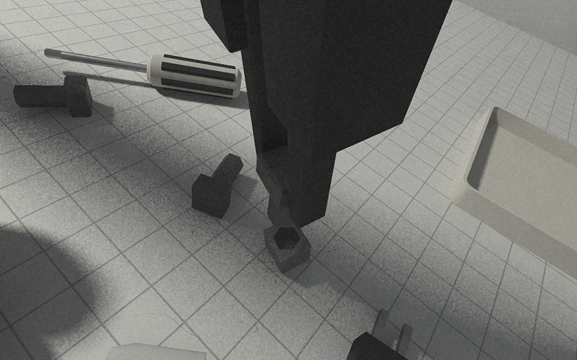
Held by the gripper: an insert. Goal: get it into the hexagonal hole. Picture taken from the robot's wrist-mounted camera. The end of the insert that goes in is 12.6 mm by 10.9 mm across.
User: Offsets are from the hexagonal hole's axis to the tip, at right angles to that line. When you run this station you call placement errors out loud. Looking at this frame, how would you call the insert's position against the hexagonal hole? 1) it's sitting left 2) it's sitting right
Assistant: 1
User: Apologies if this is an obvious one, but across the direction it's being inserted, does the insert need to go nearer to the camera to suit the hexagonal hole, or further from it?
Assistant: nearer
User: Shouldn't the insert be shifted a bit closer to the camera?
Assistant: Yes
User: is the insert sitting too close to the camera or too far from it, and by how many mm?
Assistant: too far from the camera, 1.5 mm
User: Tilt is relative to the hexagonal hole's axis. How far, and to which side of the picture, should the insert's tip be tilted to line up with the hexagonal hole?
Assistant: 8° to the right
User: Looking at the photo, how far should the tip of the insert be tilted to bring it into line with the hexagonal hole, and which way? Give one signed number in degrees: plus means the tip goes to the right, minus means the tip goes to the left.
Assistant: 8°
